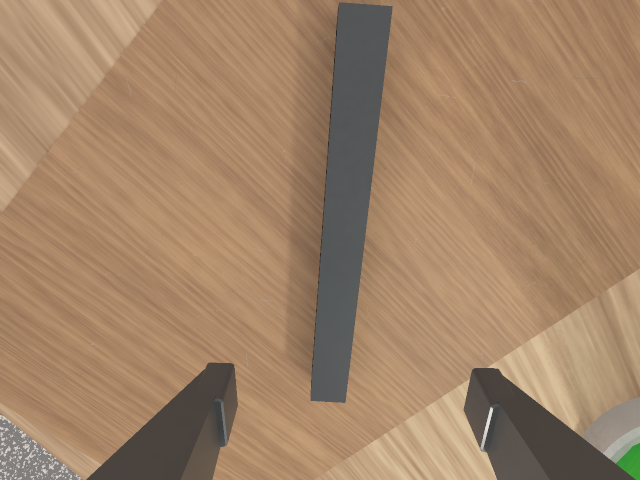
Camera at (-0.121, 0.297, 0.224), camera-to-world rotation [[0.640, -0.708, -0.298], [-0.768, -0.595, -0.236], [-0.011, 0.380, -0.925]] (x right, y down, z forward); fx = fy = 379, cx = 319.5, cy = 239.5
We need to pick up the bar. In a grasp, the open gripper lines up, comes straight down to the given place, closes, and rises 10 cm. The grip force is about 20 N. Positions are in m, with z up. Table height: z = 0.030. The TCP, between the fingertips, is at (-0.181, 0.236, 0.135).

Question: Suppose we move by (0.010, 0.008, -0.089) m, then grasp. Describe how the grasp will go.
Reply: It's held firmly, and lifts cleanly.

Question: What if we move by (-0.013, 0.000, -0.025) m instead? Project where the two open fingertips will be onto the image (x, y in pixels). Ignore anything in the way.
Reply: (231, 356) and (417, 360)

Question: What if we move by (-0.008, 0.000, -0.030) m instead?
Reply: (241, 338) and (423, 341)

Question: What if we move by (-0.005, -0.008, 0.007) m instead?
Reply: (243, 426) and (480, 431)

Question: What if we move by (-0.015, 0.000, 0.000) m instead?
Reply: (209, 412) and (431, 417)

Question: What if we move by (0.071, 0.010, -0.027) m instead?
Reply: (360, 166) and (588, 170)

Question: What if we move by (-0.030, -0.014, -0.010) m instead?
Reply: (226, 433) and (420, 437)

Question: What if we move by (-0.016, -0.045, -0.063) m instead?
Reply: (318, 357) and (459, 359)

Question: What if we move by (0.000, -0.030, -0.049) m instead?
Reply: (316, 338) and (474, 341)
